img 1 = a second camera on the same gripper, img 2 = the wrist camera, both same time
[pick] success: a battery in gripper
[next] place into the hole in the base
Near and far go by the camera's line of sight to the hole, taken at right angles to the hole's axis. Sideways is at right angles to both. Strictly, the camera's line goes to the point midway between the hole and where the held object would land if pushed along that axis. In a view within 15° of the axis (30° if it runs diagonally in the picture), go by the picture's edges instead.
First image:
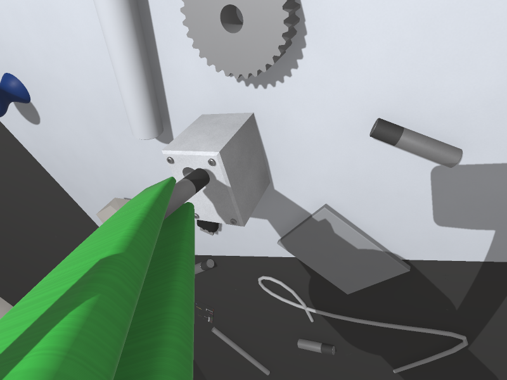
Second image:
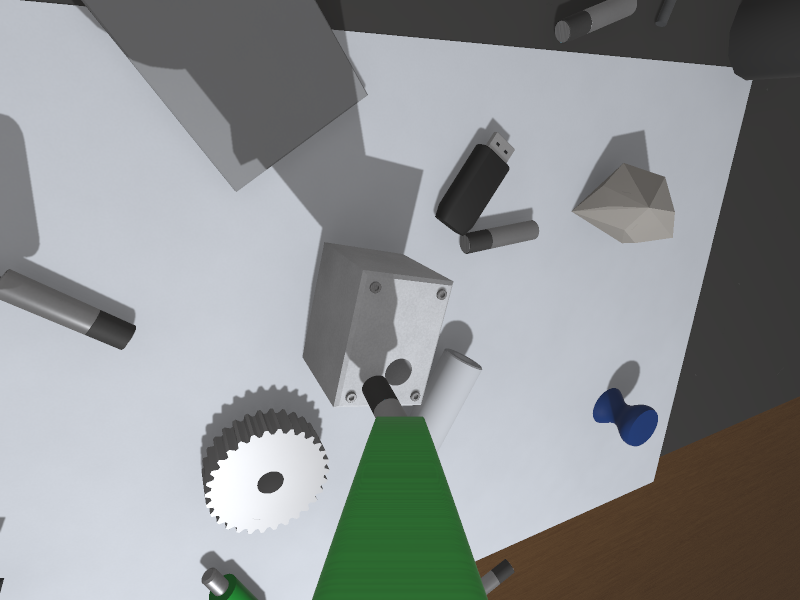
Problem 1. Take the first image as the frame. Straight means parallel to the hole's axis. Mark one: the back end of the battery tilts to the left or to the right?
left
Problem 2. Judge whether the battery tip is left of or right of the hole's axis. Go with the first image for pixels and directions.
Right
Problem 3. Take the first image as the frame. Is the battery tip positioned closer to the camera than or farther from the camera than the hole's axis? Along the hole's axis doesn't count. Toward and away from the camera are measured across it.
Closer
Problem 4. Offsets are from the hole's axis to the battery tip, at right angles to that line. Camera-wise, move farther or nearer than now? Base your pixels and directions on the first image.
Farther
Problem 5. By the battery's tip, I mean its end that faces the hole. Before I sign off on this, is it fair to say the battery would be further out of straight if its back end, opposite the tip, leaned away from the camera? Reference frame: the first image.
No
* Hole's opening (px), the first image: x=191, y=175
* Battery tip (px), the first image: x=202, y=176
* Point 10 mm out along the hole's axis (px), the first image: x=182, y=185
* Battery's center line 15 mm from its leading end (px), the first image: x=186, y=188
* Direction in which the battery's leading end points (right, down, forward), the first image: [0.43, -0.46, 0.78]
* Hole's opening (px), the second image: x=398, y=372
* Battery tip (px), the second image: x=374, y=385
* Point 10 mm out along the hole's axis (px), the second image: x=409, y=383
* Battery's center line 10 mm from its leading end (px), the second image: x=383, y=402
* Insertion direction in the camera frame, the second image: [-0.44, -0.32, 0.84]
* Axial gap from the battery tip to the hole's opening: 4.5 mm
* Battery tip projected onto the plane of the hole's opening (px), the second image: x=369, y=380
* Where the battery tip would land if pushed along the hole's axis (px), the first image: x=206, y=171
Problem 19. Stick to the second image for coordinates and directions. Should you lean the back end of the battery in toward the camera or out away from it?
toward
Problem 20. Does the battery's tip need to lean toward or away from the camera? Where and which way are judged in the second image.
It needs to lean away from the camera.
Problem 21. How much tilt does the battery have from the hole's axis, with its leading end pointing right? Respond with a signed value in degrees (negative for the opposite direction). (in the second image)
8
